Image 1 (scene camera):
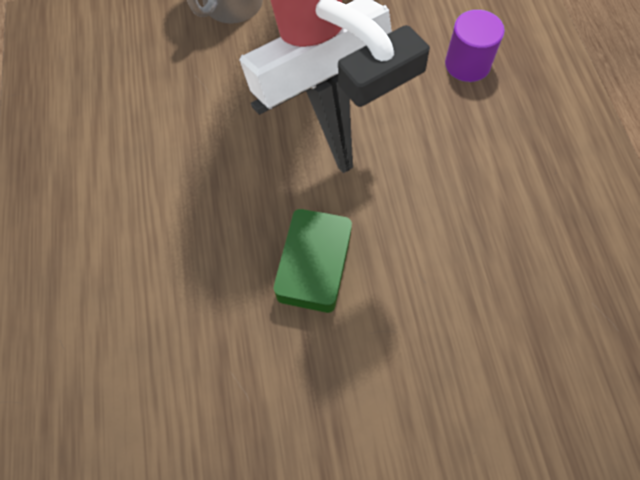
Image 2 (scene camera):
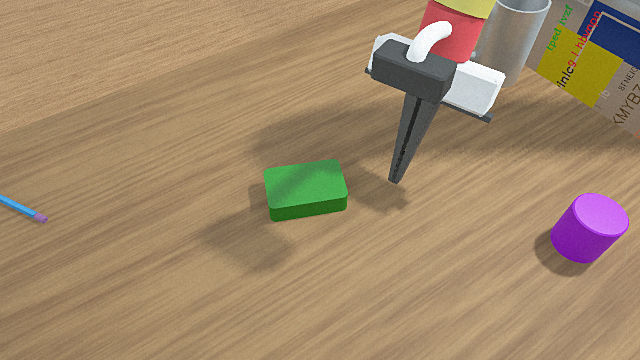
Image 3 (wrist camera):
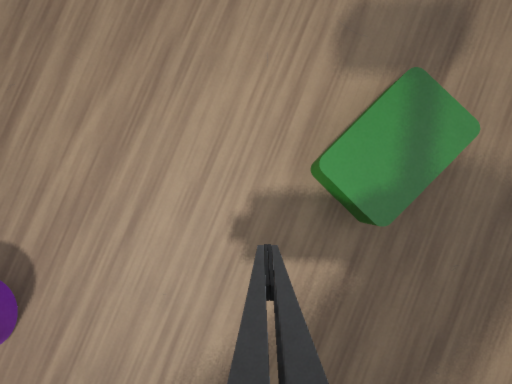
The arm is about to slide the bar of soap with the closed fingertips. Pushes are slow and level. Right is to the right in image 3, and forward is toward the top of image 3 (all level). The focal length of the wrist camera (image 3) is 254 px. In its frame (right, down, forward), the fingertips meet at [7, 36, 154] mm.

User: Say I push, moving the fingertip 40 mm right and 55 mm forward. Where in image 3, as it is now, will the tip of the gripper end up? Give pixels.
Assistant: [332, 159]

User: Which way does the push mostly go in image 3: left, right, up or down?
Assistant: up

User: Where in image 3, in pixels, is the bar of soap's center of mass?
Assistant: [388, 150]

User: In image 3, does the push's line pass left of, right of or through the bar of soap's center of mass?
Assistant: Left of it

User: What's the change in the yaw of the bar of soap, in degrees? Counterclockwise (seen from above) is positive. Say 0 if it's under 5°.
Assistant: -11

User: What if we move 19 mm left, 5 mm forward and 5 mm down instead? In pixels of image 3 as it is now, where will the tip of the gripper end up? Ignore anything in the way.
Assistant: [236, 241]
